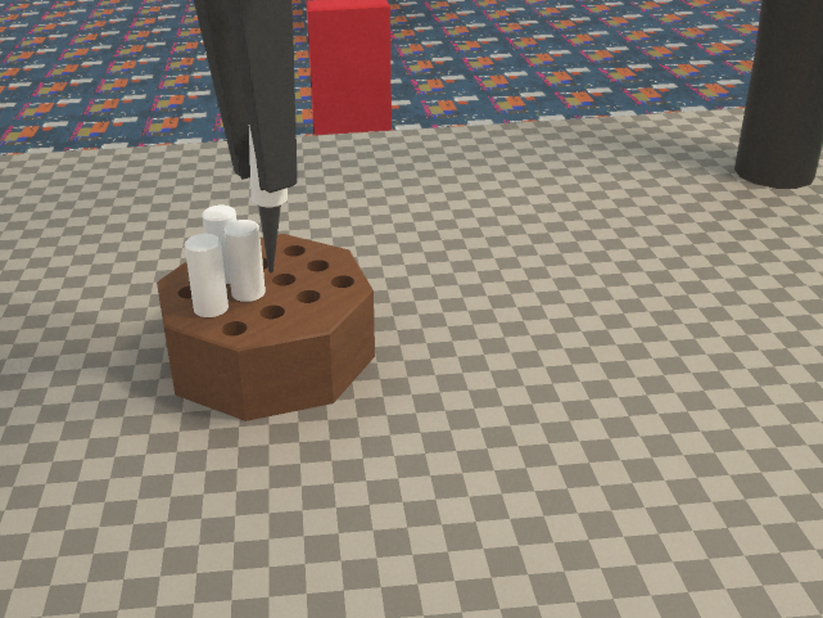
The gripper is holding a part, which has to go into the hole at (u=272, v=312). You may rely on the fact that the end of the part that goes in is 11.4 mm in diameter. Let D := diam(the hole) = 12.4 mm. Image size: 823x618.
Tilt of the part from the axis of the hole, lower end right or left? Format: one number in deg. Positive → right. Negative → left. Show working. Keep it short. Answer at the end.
Lower end at (270, 271)
30 mm back along its center line: (269, 217)
If it were straight, that would be at (266, 217)
The difference has a component of 3.8 px right
At about 2.11 px/mm, that's 3.8 / 2.11 = 1.8 mm
Its back end leans asin(1.8 / 30) = 3° that way, so its lower end points left
Answer: -3
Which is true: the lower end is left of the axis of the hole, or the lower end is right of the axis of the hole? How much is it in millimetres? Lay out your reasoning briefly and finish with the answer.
Lower end at (270, 271), hole at (272, 312)
Gap along the axis ≈ 17.9 mm
Pushed straight in, it lands at (273, 302)
Its miss has a component of 2.2 px right
Scale that way ≈ 2.02 px/mm
Offset = 2.2 / 2.02 = 1.1 mm
Answer: 1.1 mm right
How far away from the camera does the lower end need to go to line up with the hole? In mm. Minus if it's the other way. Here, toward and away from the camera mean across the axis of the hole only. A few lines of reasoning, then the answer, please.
Lower end at (270, 271), hole at (272, 312)
Gap along the axis ≈ 17.9 mm
Pushed straight in, it lands at (273, 302)
Its miss has a component of 9.4 px farther from the camera
Scale that way ≈ 1.08 px/mm
Offset = 9.4 / 1.08 = 8.7 mm
Answer: -8.7
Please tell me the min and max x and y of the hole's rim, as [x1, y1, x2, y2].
[259, 305, 284, 319]
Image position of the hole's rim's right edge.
(284, 310)
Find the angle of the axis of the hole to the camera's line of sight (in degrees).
57
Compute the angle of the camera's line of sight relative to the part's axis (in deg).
60
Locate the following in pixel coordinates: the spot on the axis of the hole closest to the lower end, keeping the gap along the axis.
(269, 280)
